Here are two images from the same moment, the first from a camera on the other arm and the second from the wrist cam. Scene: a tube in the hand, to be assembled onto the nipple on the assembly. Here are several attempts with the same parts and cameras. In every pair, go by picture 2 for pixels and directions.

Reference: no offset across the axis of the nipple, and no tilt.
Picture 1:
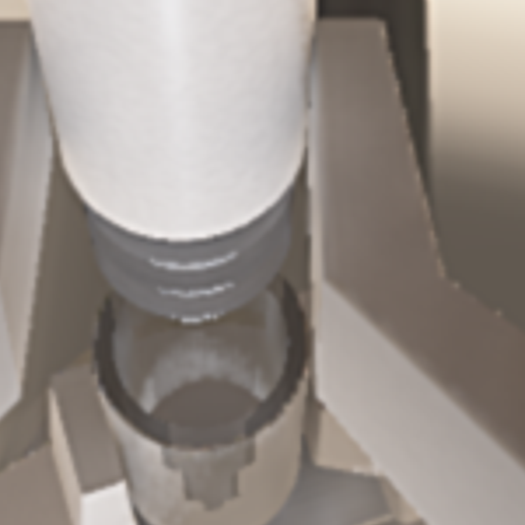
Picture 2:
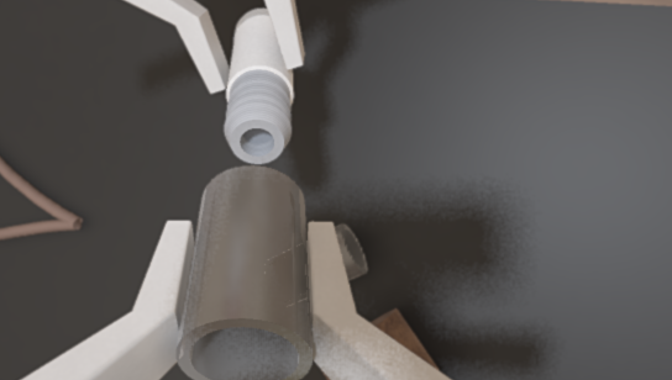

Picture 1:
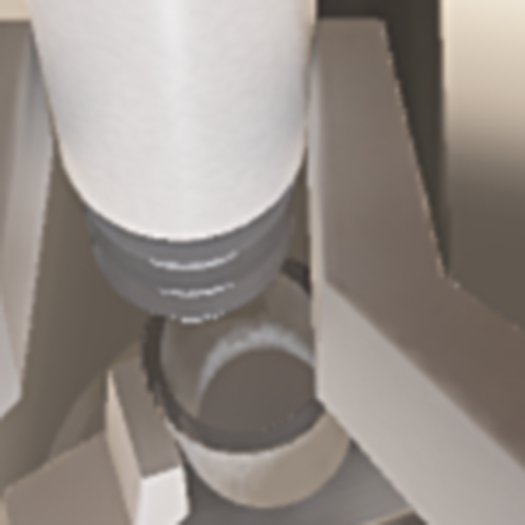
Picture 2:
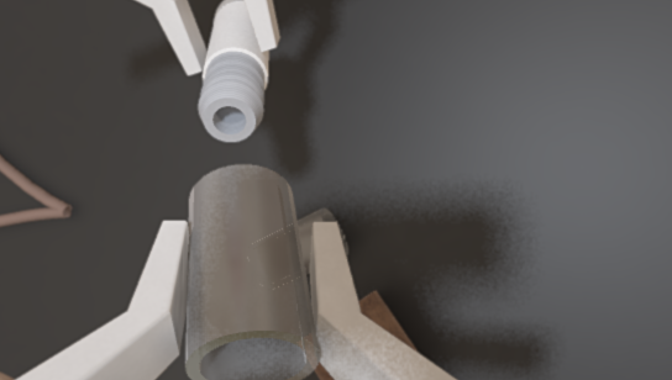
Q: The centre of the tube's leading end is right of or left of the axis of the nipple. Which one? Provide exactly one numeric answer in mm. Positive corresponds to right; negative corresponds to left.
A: +4.3
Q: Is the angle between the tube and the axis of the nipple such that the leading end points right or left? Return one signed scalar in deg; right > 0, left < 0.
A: -7
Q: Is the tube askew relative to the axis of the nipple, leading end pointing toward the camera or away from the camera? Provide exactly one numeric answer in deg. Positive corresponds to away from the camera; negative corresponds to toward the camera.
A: -4
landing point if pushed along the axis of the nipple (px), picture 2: (248, 122)

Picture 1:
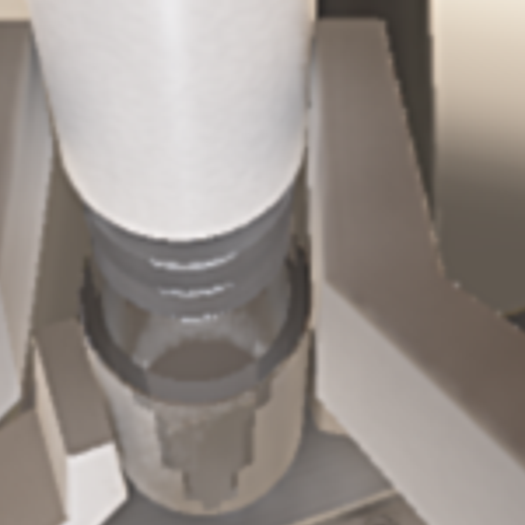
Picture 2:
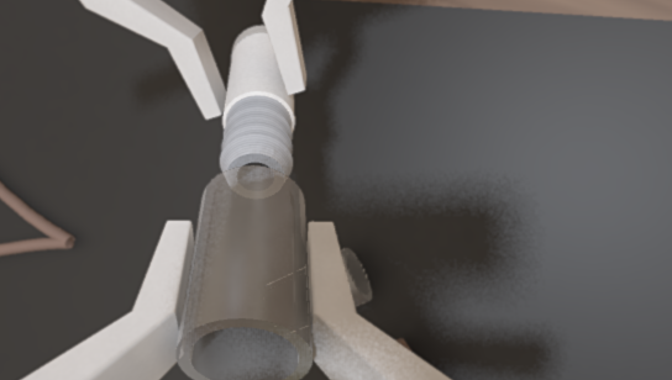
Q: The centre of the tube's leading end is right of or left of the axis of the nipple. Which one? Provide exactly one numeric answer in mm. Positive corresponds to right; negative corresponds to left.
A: -0.1
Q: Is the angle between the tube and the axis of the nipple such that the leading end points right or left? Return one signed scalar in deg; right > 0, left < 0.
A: 0
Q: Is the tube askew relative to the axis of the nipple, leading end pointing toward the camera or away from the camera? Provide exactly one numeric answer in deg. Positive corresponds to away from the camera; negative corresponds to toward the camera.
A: 0
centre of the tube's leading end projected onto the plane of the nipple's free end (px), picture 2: (255, 177)
